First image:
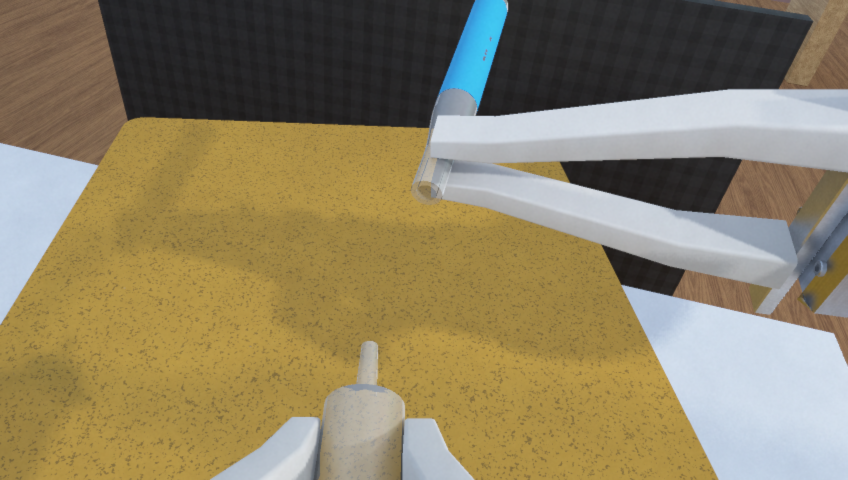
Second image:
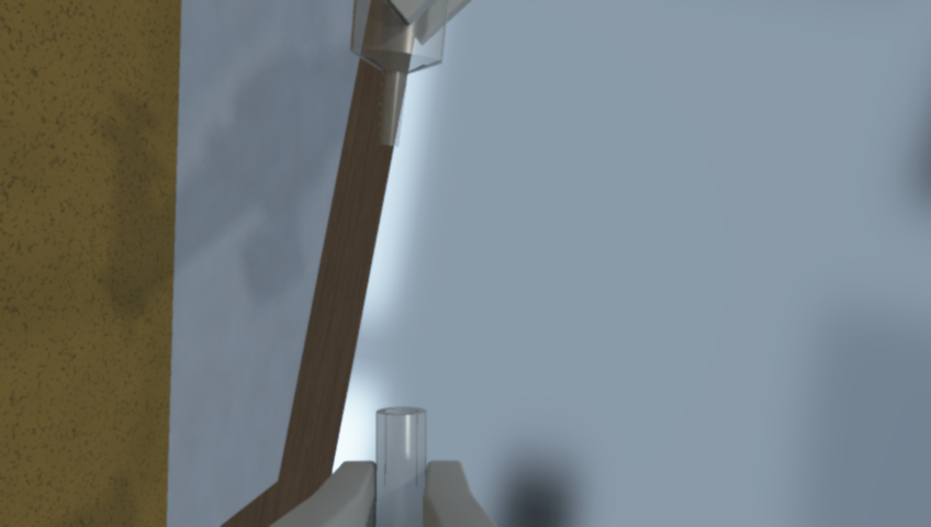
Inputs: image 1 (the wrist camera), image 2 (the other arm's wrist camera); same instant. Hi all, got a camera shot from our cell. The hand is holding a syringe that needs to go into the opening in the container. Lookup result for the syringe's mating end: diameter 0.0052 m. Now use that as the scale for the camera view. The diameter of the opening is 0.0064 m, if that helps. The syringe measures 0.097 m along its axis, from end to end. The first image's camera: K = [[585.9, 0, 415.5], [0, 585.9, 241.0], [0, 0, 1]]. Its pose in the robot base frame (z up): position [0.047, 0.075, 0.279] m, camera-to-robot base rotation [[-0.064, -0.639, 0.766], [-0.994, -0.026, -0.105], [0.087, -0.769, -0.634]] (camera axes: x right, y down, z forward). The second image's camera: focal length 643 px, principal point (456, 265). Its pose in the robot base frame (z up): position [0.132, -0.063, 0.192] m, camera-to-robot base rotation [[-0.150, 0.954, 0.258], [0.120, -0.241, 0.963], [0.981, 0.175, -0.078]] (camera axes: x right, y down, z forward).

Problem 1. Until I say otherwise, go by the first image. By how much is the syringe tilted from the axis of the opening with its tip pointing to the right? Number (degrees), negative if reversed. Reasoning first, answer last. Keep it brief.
Tip at (369, 346)
30 mm back along its center line: (360, 457)
If it were straight, that would be at (329, 460)
The difference has a component of 28.2 px to the right
At about 4.59 px/mm, that's 28.2 / 4.59 = 6.1 mm
Its back end leans asin(6.1 / 30) = 12° that way, so its tip points to the left
Answer: -12

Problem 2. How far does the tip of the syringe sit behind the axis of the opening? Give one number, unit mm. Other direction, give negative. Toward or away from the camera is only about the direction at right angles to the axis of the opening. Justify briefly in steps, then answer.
The first image: tip at (369, 346), opening at (426, 193)
The second image: tip at (388, 145), opening at (401, 410)
Let g be the gap along the axis, d the offset away from the first image's camera, and s the offset to the right in the first image
s ≈ -0.9 mm
In the first image it looks 41.1 mm out along the axis: 0.71 g + 0.7 d = 41.1
In the second image it looks -2.9 mm across the axis (right is positive): -0.94 d - 0.33 s = -2.9
Solving: g = 54.5 mm, d = 3.4 mm
Answer: 3.4

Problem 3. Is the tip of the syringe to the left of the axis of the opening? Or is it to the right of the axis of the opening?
left

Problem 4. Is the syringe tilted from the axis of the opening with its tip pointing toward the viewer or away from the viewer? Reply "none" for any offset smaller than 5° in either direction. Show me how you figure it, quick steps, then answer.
If it were straight, the syringe would be seen about 61° from end-on
It's seen about 52° from end-on
Its back end leans 61 - 52 = 9° toward the viewer, so its tip points away from the viewer
Answer: away
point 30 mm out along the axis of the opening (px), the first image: (400, 266)
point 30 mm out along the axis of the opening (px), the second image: (402, 261)
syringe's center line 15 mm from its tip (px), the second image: (395, 70)
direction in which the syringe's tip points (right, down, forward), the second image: [-0.11, 0.98, 0.19]
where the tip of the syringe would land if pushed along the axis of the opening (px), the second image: (386, 409)
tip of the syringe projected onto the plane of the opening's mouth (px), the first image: (421, 199)

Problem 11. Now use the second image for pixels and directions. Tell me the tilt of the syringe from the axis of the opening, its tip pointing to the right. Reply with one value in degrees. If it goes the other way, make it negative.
-5
